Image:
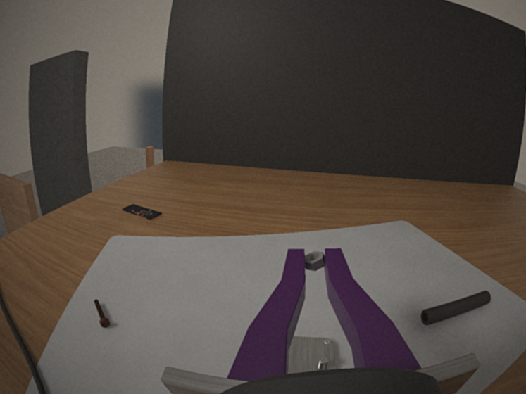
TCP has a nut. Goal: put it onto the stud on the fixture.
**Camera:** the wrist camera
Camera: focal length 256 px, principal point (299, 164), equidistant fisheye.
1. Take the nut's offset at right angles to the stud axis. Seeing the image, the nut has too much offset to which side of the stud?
The left
